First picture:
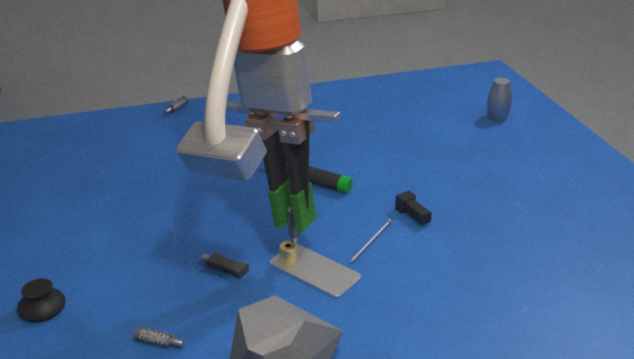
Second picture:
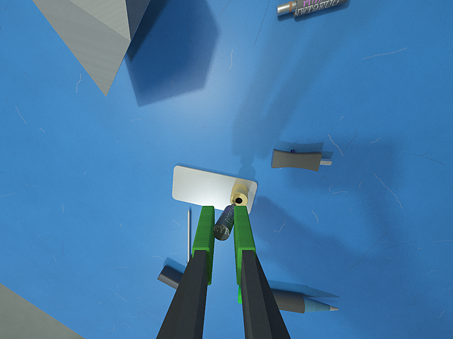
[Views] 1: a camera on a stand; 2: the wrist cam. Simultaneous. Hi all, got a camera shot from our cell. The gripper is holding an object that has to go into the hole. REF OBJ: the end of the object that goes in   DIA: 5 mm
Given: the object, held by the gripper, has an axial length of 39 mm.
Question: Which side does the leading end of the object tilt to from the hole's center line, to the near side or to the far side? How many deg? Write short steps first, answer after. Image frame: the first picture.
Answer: If it were straight, the object would be seen about 53° from end-on
It's seen about 42° from end-on
Its tail end leans 53 - 42 = 11° to the near side, so its leading end points to the far side
So: 11° to the far side

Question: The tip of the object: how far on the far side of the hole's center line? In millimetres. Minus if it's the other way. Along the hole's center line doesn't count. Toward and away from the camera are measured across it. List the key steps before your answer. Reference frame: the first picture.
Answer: The first picture: leading end at (293, 241), hole at (287, 245)
The second picture: leading end at (233, 206), hole at (238, 200)
Let g be the gap along the axis, d the offset away from the first picture's camera, and s the offset to the right in the first picture
s ≈ 5.2 mm
In the first picture it looks 3.1 mm out along the axis: 0.8 g + 0.6 d = 3.1
In the second picture it looks -3.7 mm across the axis (right is positive): 0.56 d - 0.83 s = -3.7
Solving: g = 3.1 mm, d = 1.1 mm
So: 1.1

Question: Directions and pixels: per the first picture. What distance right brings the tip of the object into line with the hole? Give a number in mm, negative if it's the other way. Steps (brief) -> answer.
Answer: Leading end at (293, 241), hole at (287, 245)
Gap along the axis ≈ 3.1 mm
Pushed straight in, it lands at (293, 244)
Its miss has a component of 6.0 px right
Scale that way ≈ 1.15 px/mm
Offset = 6.0 / 1.15 = 5.2 mm
So: -5.2

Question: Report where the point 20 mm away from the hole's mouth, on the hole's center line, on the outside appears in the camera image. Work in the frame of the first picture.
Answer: (287, 226)

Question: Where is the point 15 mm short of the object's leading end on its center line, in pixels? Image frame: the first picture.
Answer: (293, 230)

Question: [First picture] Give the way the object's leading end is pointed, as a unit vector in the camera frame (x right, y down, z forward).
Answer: [-0.02, 0.73, 0.68]

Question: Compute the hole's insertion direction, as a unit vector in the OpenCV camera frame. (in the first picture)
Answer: [0.01, 0.85, 0.53]

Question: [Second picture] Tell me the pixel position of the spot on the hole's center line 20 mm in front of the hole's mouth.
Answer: (237, 215)

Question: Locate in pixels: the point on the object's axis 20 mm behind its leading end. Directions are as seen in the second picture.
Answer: (228, 217)

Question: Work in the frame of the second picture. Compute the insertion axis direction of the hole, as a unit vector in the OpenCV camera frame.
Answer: [0.12, -0.34, 0.93]

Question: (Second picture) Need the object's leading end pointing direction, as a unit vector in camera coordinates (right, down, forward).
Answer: [0.24, -0.18, 0.95]

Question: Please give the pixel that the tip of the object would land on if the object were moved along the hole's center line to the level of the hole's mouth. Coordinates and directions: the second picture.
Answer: (234, 204)

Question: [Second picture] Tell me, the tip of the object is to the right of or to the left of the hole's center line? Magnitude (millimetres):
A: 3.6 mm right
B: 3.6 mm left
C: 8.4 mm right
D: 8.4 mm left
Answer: B

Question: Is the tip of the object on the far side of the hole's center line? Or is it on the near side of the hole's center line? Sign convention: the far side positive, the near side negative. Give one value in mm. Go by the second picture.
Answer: 3.9

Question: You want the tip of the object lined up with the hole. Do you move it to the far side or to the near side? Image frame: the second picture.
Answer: near side
